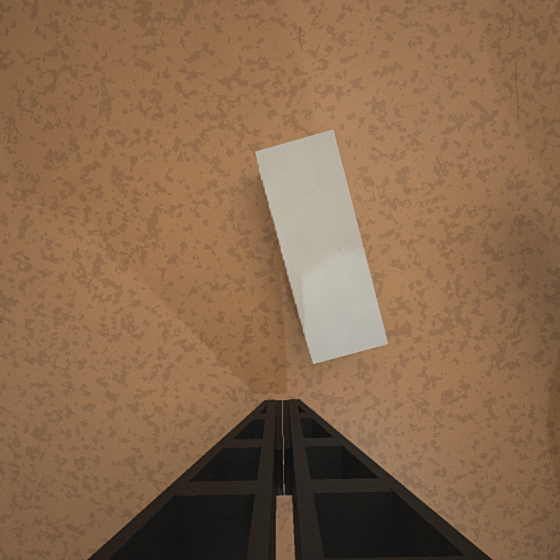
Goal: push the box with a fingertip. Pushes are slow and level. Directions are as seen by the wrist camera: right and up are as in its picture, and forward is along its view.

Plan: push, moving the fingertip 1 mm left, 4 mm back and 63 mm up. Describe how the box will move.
It slides along with almost no turn.

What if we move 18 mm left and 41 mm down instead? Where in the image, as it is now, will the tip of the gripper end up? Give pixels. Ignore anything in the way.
[236, 523]

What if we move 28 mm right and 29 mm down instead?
[352, 492]

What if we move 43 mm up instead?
[282, 308]

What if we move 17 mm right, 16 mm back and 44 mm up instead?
[333, 311]
